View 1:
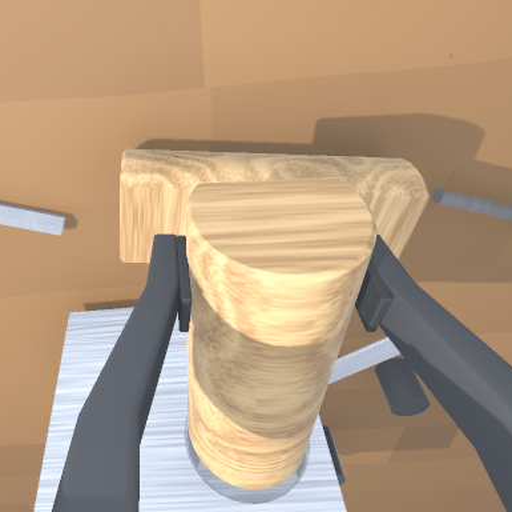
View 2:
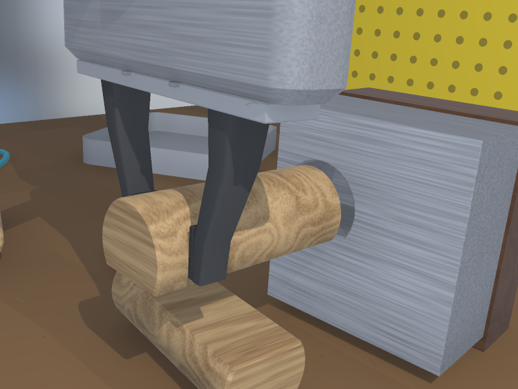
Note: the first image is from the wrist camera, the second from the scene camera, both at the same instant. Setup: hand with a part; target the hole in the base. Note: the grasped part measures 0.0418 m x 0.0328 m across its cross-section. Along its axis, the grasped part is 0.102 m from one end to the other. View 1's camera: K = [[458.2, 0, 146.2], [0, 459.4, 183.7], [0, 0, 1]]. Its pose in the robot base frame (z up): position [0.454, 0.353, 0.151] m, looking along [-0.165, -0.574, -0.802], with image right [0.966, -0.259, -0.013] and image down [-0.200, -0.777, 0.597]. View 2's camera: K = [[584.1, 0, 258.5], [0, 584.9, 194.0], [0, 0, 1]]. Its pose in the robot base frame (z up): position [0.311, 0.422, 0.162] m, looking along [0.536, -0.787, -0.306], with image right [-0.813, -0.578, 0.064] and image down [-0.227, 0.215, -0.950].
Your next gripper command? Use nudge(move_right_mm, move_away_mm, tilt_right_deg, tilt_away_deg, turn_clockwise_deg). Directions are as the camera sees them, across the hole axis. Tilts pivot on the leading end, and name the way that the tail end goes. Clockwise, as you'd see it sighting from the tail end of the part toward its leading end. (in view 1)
nudge(-0.3, -0.1, -5, 0, 1)
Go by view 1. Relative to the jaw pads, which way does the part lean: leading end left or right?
Right
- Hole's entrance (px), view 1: [245, 433]
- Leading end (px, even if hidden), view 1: [245, 425]
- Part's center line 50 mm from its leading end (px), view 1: [257, 343]
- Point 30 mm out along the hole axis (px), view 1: [243, 389]
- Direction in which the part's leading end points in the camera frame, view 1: [0.06, 0.80, 0.60]
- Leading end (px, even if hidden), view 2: [309, 206]
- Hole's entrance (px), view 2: [316, 204]
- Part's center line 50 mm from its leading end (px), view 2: [232, 225]
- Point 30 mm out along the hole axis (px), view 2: [278, 216]
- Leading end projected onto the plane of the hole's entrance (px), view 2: [316, 204]
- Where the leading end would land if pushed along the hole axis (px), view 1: [246, 432]
